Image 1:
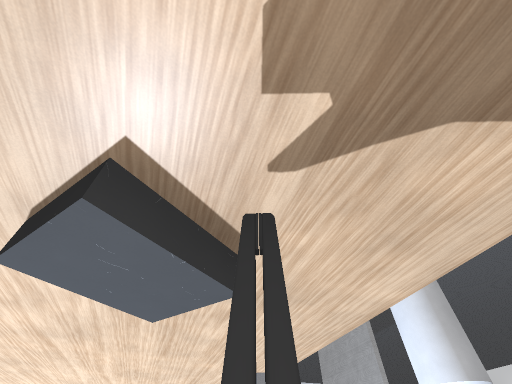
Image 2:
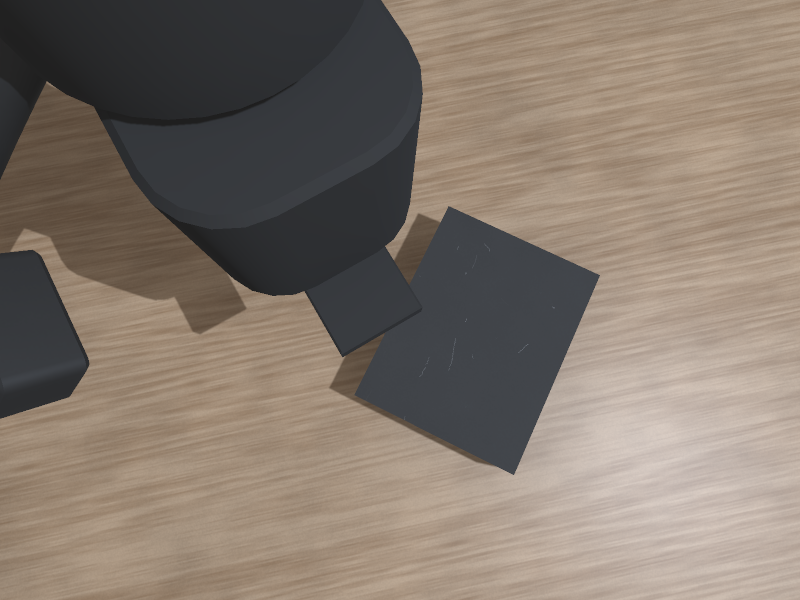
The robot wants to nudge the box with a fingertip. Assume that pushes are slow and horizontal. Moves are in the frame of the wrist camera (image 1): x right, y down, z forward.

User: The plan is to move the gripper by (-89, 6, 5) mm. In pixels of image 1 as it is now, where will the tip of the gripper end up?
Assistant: (46, 228)

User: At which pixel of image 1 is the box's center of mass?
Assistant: (136, 259)

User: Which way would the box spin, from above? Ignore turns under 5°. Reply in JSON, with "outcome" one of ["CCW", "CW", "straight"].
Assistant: {"outcome": "CCW"}

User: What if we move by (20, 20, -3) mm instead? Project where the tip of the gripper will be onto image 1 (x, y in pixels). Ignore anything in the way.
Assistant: (311, 267)

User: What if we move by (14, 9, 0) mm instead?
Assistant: (294, 237)
